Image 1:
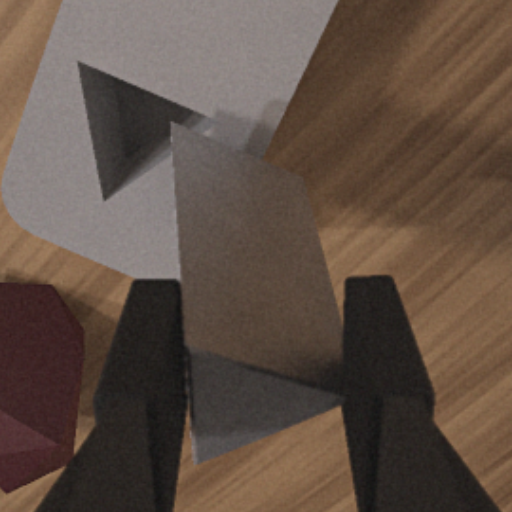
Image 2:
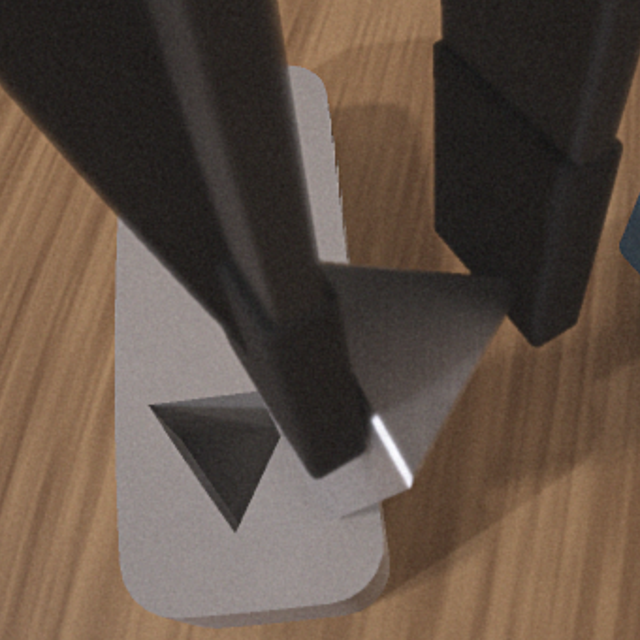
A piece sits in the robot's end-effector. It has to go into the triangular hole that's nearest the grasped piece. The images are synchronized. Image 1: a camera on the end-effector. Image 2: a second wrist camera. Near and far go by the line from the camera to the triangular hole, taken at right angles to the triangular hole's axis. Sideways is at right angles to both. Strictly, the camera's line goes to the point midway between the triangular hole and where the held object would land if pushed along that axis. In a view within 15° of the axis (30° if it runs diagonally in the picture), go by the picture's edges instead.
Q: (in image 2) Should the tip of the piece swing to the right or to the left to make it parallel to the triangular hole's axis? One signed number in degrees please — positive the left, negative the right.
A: -10
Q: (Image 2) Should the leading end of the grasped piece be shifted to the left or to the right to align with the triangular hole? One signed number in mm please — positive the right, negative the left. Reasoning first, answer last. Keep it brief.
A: Tip at (329, 426), triangular hole at (228, 439)
Gap along the axis ≈ 4.0 mm
Pushed straight in, it lands at (331, 432)
Its miss has a component of 93.3 px to the right
Scale that way ≈ 5.58 px/mm
Offset = 93.3 / 5.58 = 16.7 mm
So: -16.7
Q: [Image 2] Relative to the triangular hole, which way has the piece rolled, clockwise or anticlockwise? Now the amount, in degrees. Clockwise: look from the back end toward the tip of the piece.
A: Clockwise, 7°
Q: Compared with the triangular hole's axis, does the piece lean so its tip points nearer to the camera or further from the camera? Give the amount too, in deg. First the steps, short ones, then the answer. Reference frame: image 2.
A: Tip at (329, 426)
50 mm back along its center line: (400, 348)
If it were straight, that would be at (283, 299)
The difference has a component of 92.5 px nearer to the camera
At about 7.89 px/mm, that's 92.5 / 7.89 = 11.7 mm
Its back end leans asin(11.7 / 50) = 14° that way, so its tip points further from the camera
So: Further, 14°
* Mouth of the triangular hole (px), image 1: (132, 129)
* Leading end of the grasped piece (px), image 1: (216, 180)
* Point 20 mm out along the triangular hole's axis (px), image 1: (110, 169)
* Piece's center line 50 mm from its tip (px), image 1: (244, 384)
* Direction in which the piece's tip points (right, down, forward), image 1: [-0.11, -0.58, 0.81]
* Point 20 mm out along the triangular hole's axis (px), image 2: (200, 404)
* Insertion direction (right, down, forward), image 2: [0.03, 0.43, 0.90]
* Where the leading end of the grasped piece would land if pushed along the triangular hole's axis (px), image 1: (218, 172)
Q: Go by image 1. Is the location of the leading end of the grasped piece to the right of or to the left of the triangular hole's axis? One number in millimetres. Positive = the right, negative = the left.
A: 18.7
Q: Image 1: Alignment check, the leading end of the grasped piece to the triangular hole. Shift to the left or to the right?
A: Left
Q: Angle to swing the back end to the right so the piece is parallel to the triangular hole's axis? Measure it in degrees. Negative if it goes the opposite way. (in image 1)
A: -15
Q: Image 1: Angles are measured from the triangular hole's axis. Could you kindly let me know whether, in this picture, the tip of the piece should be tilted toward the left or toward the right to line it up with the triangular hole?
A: The tip should be tilted toward the right.
